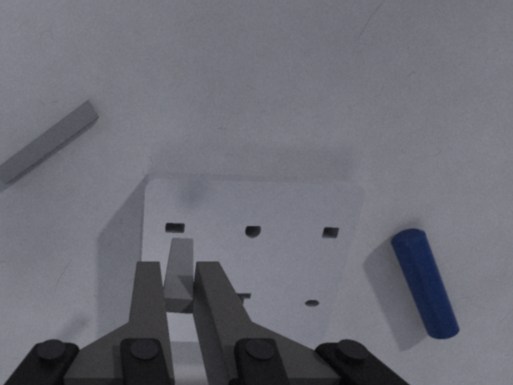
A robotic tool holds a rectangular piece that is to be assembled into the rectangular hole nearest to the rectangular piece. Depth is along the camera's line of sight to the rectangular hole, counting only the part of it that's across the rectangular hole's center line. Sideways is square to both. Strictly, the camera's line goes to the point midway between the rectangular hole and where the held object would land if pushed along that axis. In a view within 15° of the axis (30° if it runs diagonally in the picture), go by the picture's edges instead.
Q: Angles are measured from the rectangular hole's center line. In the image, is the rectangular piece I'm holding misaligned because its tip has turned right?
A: Yes
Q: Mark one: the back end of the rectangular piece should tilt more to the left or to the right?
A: right
